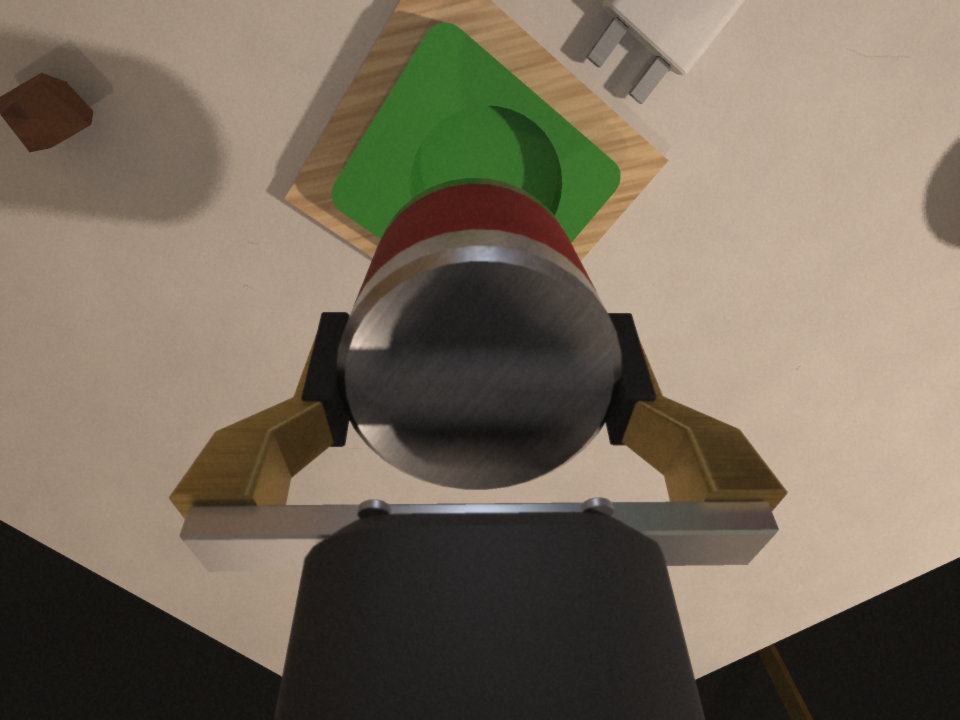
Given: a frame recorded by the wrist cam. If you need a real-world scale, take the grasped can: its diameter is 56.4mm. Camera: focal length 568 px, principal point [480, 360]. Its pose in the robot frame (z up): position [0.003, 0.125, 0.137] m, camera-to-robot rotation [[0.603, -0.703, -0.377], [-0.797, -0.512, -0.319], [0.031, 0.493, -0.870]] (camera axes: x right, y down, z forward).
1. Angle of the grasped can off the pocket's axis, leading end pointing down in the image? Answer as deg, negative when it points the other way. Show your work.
Leading end at [474, 277]
50 mm back along its center line: [479, 365]
If it were straight, that would be at [479, 365]
The difference has a component of 0.4 px down in the image
At about 4.13 px/mm, that's 0.4 / 4.13 = 0.1 mm
Its rear end leans asin(0.1 / 50) = 0° that way
=> 0
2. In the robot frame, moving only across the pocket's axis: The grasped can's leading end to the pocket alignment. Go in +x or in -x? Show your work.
Move right ≈ 6.4 mm, along [0.60, -0.80, 0.00]
Move down in the image ≈ -7.7 mm, along [-0.80, -0.60, 0.00]
x: 6.4 × 0.6 + -7.7 × -0.8 = 10.0 mm
=> +x
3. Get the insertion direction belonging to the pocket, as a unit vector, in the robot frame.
[0.00, 0.00, -1.00]
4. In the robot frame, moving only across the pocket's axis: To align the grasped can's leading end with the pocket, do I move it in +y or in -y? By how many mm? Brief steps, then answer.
Move right ≈ 6.4 mm, along [0.60, -0.80, 0.00]
Move down in the image ≈ -7.7 mm, along [-0.80, -0.60, 0.00]
y: 6.4 × -0.8 + -7.7 × -0.6 = -0.5 mm
=> -y, 0.5 mm
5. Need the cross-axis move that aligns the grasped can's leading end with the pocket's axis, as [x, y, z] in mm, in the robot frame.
[10.0, -0.5, 0.0]
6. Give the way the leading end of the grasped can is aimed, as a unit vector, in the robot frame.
[0.00, 0.00, -1.00]
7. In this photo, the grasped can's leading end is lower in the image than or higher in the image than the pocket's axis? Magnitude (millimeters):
Lower, 7.7 mm
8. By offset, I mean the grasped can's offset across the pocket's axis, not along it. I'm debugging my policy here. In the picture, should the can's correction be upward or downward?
Upward
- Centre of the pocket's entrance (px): [486, 188]
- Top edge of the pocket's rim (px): [486, 105]
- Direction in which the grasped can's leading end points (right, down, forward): [-0.03, -0.49, 0.87]
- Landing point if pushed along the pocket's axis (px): [470, 207]
